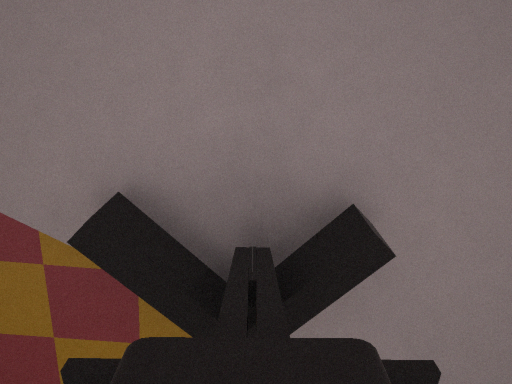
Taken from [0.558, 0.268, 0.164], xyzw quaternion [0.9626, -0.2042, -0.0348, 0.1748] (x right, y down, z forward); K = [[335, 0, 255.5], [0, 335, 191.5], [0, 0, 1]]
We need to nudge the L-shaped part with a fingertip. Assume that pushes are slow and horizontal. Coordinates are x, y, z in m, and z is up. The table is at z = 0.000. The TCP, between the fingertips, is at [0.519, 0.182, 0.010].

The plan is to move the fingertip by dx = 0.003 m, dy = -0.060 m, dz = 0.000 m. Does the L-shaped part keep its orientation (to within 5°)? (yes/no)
no

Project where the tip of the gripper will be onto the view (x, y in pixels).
[298, 337]

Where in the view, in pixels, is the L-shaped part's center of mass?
[235, 280]
